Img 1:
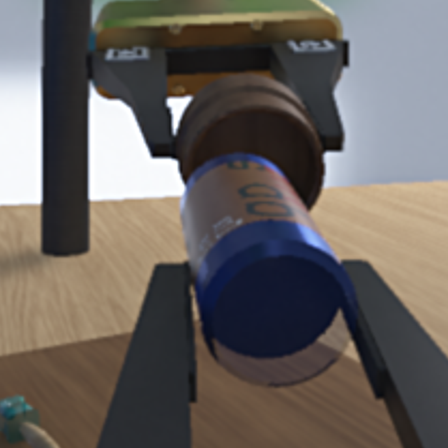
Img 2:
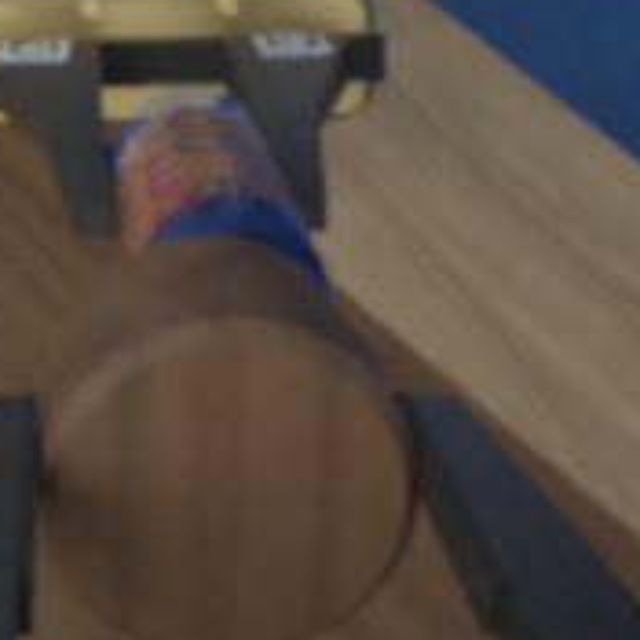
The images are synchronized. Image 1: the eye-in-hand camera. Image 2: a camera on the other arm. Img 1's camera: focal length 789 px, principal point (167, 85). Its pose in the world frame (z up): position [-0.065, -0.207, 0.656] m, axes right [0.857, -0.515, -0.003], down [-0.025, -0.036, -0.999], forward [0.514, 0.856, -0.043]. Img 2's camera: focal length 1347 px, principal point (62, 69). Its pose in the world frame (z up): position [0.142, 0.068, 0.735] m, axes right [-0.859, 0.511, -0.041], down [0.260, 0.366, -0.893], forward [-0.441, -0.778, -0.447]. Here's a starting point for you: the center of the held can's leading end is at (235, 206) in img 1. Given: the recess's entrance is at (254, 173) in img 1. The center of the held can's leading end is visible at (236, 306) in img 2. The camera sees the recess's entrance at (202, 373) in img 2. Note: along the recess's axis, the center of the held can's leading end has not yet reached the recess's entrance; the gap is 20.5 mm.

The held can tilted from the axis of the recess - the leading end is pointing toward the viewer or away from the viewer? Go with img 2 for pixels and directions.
Away
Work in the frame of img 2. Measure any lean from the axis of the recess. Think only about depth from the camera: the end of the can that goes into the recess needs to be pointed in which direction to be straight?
Toward the camera
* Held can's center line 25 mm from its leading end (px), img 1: (251, 246)
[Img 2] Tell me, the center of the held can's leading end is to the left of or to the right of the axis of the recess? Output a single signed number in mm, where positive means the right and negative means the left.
6.7
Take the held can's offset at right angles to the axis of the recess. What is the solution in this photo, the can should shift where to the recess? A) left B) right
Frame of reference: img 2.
A
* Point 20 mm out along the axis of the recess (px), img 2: (188, 306)
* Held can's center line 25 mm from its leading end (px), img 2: (211, 230)
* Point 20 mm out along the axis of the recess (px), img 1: (264, 203)
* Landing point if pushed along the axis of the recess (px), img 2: (257, 374)
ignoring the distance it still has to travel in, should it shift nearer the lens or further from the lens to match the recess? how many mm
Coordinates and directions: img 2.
nearer the lens, 2.0 mm
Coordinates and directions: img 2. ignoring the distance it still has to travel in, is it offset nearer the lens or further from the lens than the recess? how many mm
further from the lens, 2.0 mm
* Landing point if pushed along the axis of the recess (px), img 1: (228, 175)
